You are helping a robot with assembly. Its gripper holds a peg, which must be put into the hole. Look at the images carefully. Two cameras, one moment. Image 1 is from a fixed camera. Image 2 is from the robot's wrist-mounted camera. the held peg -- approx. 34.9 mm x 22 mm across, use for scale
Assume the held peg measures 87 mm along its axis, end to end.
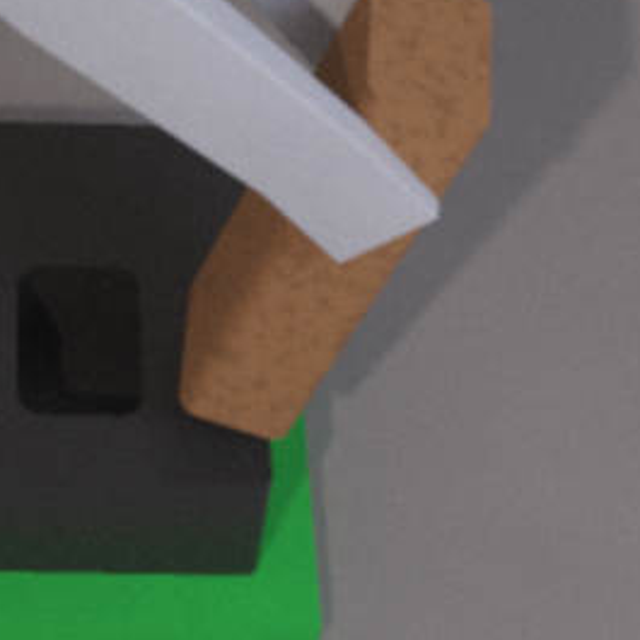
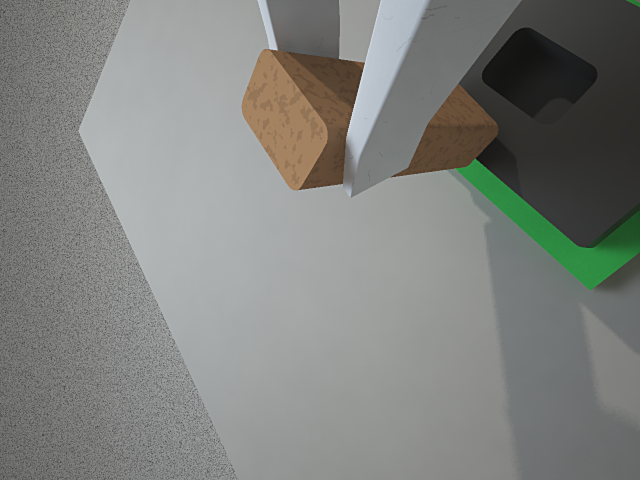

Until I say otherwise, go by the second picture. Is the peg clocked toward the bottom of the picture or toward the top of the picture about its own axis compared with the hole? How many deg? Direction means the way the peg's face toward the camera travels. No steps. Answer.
7° down
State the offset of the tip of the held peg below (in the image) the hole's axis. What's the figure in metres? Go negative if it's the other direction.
0.0137
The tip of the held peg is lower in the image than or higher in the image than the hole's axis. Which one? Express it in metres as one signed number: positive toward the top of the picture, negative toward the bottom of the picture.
-0.0137
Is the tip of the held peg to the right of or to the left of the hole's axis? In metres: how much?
0.0283 m left
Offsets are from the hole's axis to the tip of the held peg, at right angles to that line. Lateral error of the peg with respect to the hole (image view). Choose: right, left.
Left
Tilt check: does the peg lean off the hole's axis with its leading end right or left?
Right
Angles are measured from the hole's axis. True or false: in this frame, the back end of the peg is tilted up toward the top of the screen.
False
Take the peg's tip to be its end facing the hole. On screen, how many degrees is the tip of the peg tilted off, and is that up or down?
12°, up
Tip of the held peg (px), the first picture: (239, 357)
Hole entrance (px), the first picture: (79, 339)
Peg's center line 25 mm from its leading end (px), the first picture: (289, 274)
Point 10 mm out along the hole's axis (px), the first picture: (81, 306)
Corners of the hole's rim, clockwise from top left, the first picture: (17, 264), (139, 267), (144, 416), (17, 414)
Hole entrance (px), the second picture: (535, 75)
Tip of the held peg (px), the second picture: (453, 121)
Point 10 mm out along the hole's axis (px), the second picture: (529, 65)
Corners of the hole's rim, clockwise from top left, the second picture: (522, 22), (604, 72), (548, 130), (476, 77)
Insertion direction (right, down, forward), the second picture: [0.62, 0.03, 0.79]
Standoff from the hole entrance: 0.0077 m
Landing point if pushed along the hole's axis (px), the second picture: (460, 125)
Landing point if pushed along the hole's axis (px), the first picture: (235, 382)
